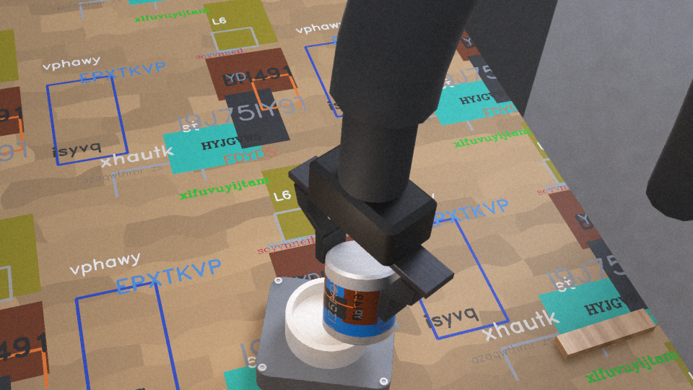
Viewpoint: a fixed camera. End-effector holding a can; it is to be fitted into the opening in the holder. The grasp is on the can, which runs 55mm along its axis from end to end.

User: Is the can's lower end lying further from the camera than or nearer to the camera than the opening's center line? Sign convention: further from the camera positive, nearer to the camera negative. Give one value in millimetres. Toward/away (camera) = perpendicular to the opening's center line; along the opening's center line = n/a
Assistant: -14
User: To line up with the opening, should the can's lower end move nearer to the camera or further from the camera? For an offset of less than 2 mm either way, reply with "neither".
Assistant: Further
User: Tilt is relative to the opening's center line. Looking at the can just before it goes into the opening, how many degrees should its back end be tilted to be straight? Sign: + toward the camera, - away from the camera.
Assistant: +22°
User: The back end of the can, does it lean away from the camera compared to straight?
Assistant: Yes
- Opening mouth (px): (329, 312)
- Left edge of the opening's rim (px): (292, 308)
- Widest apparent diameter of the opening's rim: 76 px
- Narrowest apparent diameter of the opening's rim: 63 px
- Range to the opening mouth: 61.4 cm
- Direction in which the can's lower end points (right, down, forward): [-0.06, 0.90, 0.44]
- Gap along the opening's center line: 9 mm
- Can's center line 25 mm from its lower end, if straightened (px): (361, 305)
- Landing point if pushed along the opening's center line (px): (357, 332)
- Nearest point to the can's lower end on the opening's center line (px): (330, 305)
